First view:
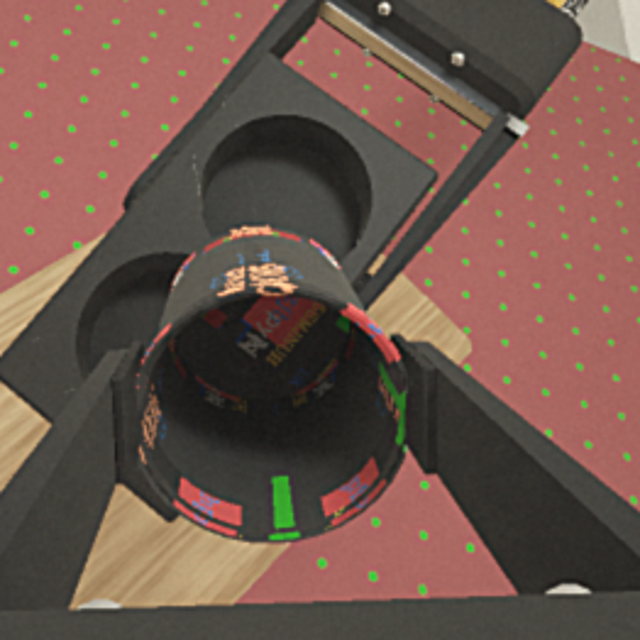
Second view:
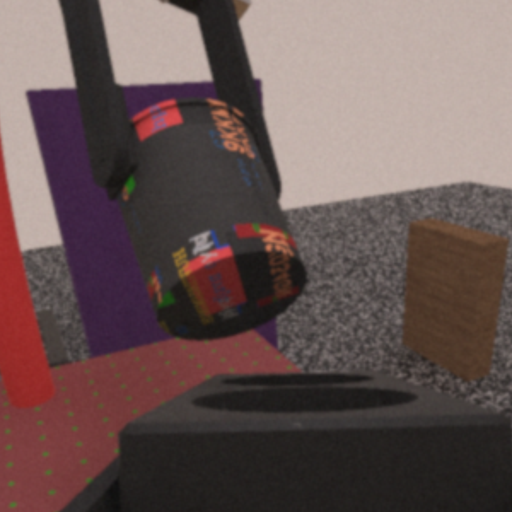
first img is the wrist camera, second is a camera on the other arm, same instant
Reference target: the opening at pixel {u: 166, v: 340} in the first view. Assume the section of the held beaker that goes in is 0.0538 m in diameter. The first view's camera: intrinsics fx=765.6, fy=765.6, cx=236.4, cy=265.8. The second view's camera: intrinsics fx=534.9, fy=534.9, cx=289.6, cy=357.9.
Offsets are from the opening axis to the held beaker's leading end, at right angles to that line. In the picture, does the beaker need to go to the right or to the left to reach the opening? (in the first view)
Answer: It needs to go to the left.
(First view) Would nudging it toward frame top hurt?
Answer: Yes
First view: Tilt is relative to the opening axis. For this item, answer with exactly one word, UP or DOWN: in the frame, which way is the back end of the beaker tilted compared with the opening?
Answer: DOWN
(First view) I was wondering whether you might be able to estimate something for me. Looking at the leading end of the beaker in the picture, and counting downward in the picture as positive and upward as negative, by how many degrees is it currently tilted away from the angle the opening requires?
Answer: -30.4°
